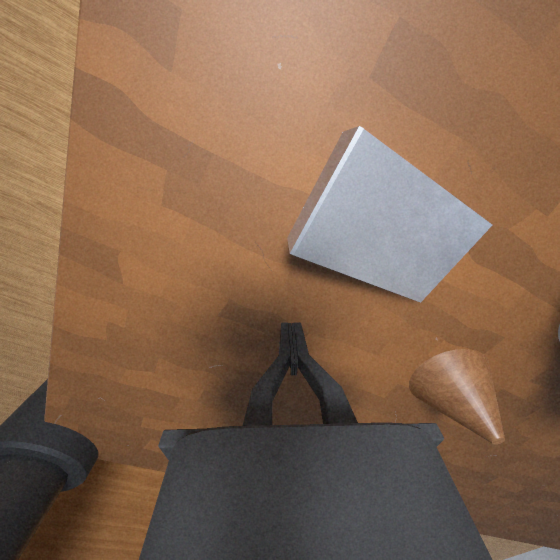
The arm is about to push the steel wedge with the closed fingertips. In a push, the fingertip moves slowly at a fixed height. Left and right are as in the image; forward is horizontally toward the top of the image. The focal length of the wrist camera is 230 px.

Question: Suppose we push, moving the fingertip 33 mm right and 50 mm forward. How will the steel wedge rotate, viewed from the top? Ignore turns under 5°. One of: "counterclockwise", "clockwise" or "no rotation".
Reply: no rotation

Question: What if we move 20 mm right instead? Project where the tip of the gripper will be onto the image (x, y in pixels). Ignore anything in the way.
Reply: [322, 328]

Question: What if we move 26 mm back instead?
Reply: [290, 358]

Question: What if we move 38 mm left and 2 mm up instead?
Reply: [229, 332]

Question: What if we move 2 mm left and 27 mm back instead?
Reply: [286, 358]

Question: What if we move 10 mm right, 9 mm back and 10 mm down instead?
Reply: [303, 329]
